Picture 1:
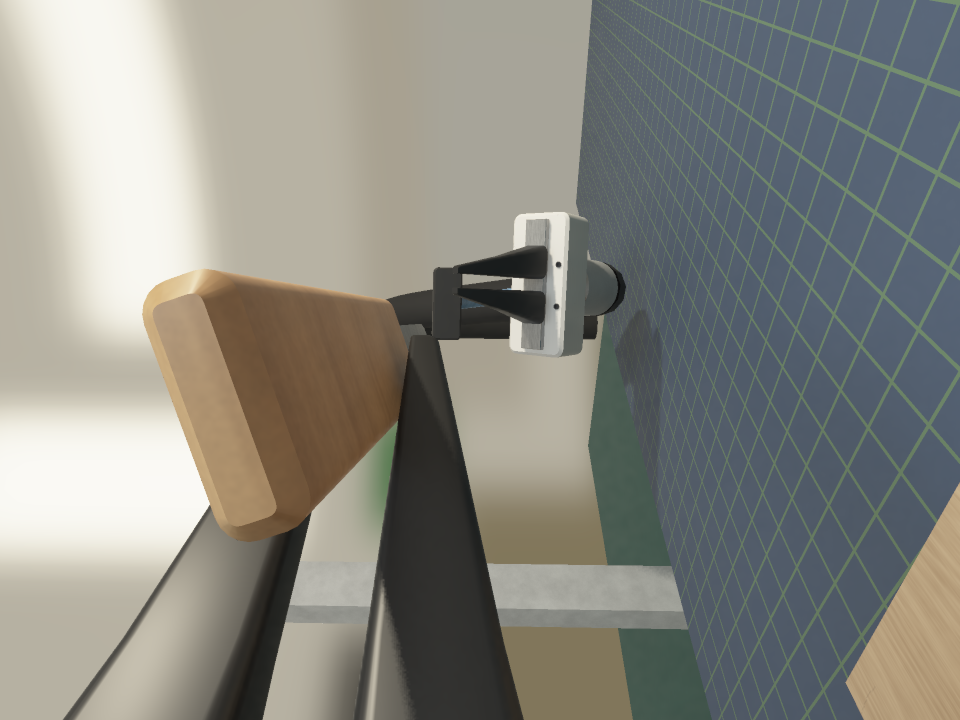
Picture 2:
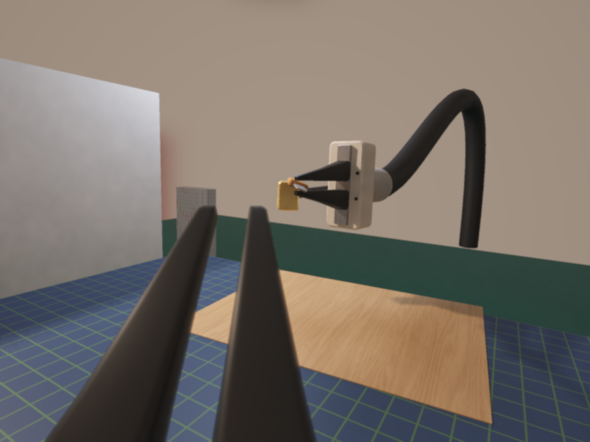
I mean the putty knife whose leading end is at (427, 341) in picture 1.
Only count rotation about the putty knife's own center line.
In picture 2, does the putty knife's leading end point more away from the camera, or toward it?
toward

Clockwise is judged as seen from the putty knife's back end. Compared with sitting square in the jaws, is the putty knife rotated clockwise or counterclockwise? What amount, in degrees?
counterclockwise, 18 degrees

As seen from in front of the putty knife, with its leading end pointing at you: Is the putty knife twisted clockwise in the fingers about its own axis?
yes

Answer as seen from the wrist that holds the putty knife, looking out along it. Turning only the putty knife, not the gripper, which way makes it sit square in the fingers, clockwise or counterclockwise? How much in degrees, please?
clockwise, 18 degrees

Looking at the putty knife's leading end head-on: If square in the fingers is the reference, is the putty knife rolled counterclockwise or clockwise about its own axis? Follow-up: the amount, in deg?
clockwise, 18 degrees
